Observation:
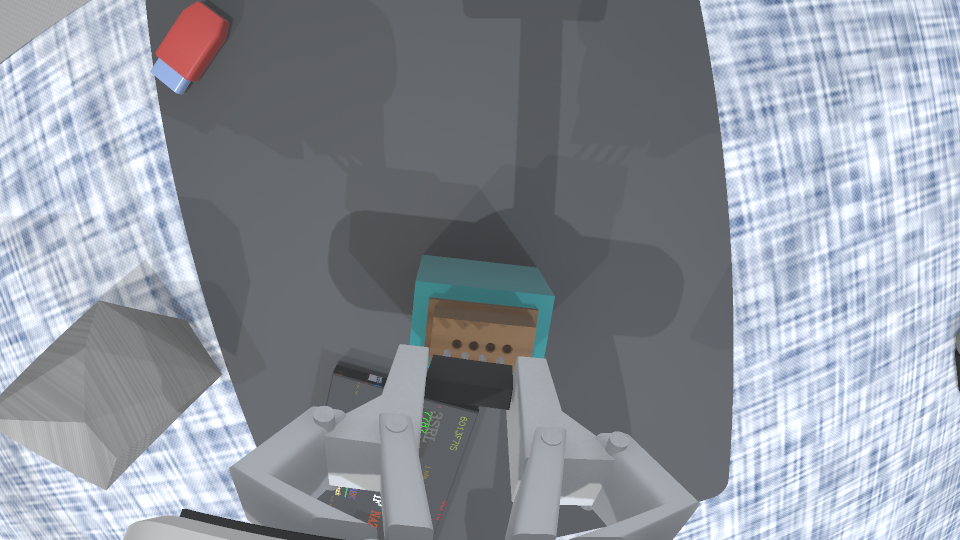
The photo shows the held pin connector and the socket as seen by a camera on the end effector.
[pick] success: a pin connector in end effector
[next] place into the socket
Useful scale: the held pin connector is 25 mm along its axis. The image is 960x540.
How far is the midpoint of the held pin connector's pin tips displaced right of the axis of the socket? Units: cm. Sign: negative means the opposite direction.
-0.28

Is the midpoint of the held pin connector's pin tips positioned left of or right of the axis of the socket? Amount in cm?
left, 0.28 cm

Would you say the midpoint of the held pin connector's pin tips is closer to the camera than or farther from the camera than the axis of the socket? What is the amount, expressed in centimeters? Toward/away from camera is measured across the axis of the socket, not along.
closer, 0.06 cm

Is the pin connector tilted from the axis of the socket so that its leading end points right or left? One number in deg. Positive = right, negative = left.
5

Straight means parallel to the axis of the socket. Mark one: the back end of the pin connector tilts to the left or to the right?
left

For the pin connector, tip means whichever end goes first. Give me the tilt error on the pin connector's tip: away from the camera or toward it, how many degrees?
Away from the camera, 2°

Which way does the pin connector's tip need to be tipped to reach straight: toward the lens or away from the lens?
Toward the lens, by 2°.
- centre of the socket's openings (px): [482, 346]
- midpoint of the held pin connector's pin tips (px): [473, 356]
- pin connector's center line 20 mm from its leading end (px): [469, 386]
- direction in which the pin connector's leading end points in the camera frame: [0.05, -0.23, 0.97]
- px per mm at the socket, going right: 3.3
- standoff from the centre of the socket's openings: 0.77 cm
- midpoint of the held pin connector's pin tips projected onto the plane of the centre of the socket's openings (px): [472, 346]
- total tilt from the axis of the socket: 6 degrees
